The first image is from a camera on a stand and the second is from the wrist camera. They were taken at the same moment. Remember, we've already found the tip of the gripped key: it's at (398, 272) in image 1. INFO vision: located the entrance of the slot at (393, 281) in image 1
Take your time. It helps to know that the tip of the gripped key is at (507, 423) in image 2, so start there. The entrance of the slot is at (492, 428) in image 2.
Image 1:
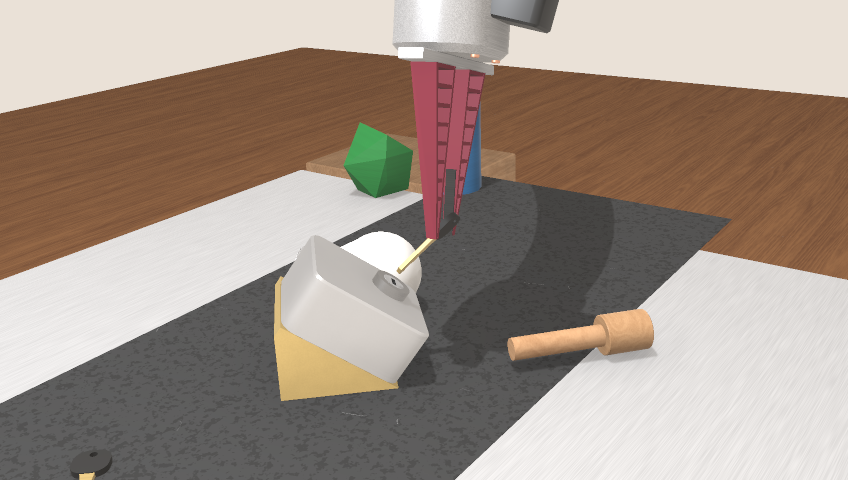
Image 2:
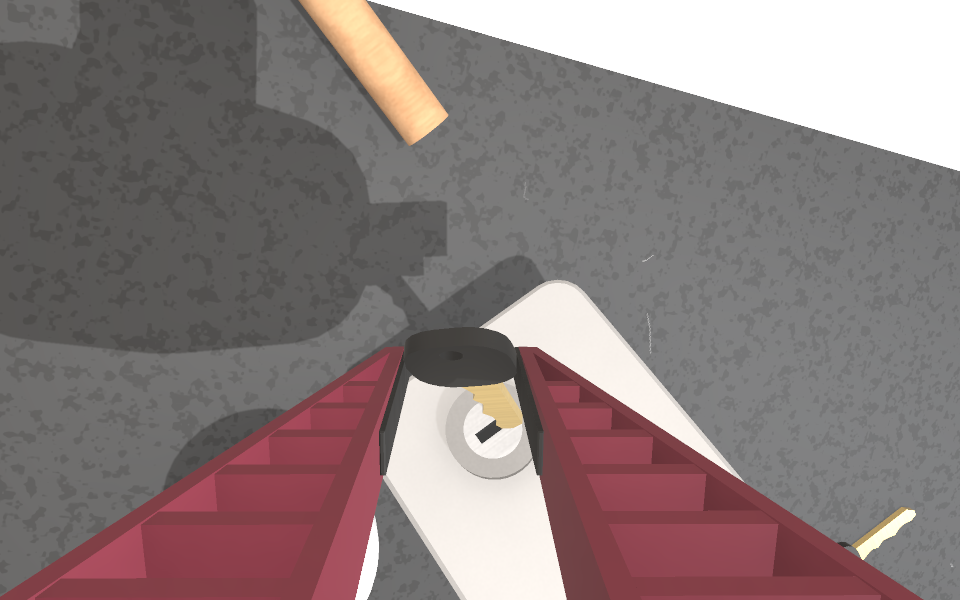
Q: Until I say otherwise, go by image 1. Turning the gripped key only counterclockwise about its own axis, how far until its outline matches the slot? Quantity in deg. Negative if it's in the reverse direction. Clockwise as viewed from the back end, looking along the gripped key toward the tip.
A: +35
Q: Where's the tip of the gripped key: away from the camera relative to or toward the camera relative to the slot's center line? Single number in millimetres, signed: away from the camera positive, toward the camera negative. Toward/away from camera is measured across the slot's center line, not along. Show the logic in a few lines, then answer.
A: Tip at (398, 272), slot at (393, 281)
Gap along the axis ≈ 7.2 mm
Pushed straight in, it lands at (391, 282)
Its miss has a component of 1.7 px toward the camera
Scale that way ≈ 0.48 px/mm
Offset = 1.7 / 0.48 = 3.5 mm
=> -3.5
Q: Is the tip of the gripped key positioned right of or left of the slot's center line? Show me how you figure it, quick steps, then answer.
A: Tip at (398, 272), slot at (393, 281)
Gap along the axis ≈ 7.2 mm
Pushed straight in, it lands at (391, 282)
Its miss has a component of 1.7 px left
Scale that way ≈ 1.7 px/mm
Offset = 1.7 / 1.7 = 1.0 mm
=> left
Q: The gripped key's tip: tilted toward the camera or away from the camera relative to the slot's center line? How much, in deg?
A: toward, 8°
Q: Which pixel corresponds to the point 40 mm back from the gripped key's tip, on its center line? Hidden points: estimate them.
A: (447, 224)
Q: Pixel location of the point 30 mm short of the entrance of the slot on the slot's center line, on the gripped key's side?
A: (421, 241)
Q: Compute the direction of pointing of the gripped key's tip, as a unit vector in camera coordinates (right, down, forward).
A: [-0.71, 0.70, 0.09]
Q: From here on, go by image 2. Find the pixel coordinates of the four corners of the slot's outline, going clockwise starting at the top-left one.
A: (474, 434), (503, 413), (510, 422), (481, 444)
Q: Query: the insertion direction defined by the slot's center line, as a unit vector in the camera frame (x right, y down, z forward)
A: [0.09, 0.32, 0.94]
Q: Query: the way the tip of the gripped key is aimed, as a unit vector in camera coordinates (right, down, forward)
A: [0.26, 0.45, 0.85]
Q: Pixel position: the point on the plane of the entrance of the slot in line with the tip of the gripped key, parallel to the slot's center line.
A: (508, 427)
